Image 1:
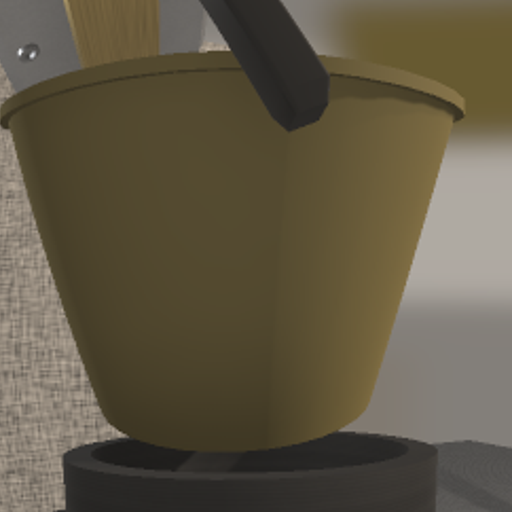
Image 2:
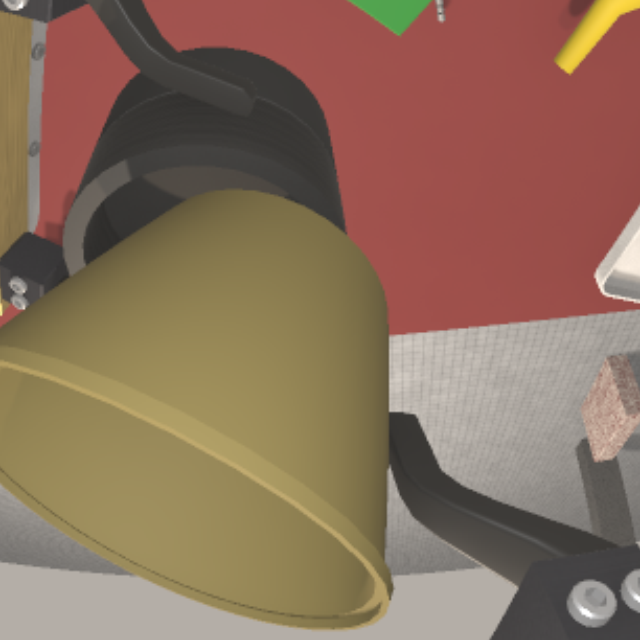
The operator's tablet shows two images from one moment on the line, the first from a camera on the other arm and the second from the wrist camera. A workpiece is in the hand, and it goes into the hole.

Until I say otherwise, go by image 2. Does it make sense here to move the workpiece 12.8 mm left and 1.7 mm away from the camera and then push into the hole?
Not yet. Swing the workpiece's back end 20° right and 3° away from the camera, pivoting on its leading end. Then make that move, and push it straight in.
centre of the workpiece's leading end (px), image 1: [235, 388]
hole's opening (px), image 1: [249, 446]
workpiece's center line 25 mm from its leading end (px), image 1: [231, 258]
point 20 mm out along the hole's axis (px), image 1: [248, 329]
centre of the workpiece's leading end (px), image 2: [262, 298]
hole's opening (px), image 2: [204, 266]
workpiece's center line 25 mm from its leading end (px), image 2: [213, 391]
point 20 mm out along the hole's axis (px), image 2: [196, 340]
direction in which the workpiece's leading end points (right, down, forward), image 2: [0.38, -0.71, 0.60]
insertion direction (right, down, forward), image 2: [0.04, -0.80, 0.60]
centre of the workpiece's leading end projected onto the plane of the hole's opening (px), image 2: [262, 264]
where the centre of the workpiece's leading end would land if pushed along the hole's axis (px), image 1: [235, 438]

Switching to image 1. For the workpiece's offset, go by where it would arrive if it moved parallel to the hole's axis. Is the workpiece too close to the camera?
No.

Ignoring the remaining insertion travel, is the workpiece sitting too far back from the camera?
Yes.
